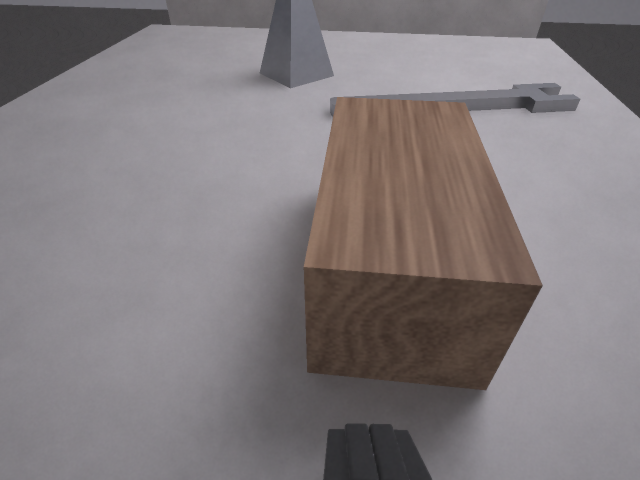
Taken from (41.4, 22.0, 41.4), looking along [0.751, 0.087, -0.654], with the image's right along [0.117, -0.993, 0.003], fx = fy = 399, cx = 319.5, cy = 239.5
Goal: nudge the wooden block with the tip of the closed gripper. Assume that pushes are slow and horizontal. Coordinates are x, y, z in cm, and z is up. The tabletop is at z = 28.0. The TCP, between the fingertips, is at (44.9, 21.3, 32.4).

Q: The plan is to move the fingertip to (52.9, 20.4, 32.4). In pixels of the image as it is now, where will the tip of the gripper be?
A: (398, 225)

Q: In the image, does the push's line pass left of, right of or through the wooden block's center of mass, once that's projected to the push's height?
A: Through it

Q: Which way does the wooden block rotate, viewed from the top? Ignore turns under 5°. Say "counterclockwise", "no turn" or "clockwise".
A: no turn

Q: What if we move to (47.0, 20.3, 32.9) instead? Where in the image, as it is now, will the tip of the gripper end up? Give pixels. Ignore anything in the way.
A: (414, 362)
